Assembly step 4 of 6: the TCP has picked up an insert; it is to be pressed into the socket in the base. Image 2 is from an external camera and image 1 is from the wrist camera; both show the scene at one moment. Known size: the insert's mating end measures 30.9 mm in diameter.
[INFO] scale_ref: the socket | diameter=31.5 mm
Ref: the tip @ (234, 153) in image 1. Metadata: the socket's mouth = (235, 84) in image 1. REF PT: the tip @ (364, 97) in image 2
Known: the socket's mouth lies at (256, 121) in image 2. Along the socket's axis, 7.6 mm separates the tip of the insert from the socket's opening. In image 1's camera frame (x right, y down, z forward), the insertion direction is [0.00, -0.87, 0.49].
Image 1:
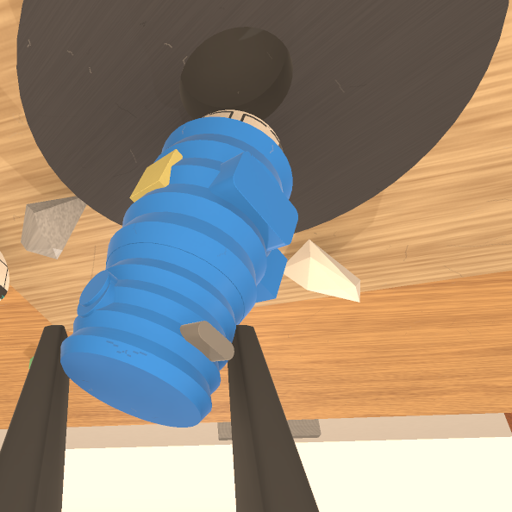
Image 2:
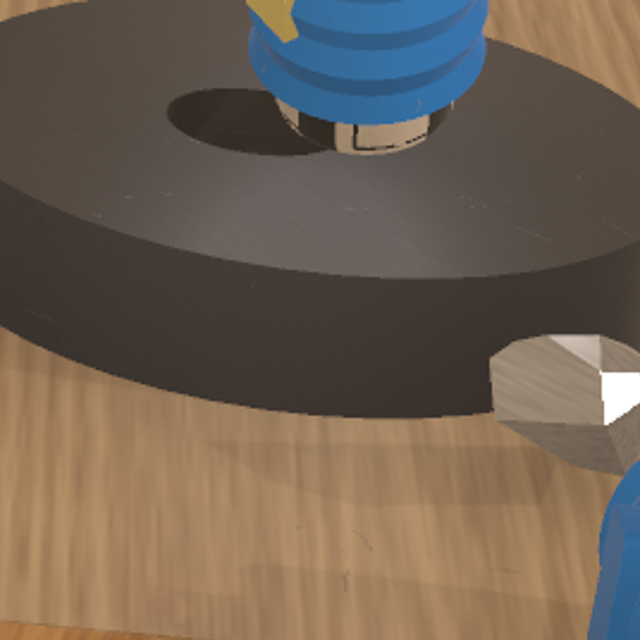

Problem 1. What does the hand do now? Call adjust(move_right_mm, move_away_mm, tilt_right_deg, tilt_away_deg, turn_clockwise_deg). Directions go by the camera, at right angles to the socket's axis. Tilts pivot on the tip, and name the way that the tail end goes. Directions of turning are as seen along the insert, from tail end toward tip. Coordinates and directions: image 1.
adjust(3.0, -17.7, 21, 7, 0)
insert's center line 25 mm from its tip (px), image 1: (209, 210)
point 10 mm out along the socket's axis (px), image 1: (238, 107)
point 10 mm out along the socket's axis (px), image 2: (263, 66)
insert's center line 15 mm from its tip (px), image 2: (367, 28)
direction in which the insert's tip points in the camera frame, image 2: [0.03, 0.64, 0.77]
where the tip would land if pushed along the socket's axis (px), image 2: (358, 138)
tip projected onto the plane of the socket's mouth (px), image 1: (232, 136)

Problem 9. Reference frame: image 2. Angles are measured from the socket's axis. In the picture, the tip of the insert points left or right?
right

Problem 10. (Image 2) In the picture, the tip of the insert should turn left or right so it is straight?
left
